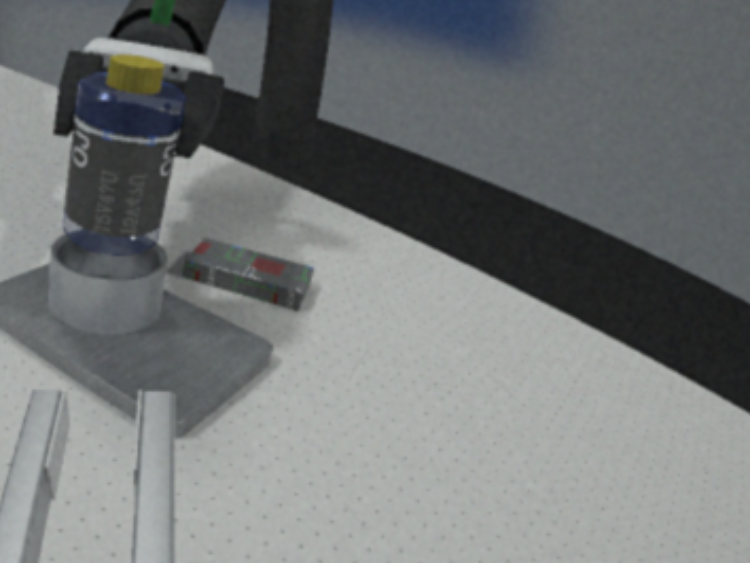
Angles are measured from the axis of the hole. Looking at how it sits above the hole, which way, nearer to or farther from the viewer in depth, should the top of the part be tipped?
Away from the viewer
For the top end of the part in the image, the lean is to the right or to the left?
right
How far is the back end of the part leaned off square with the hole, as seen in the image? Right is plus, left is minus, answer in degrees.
3.1°
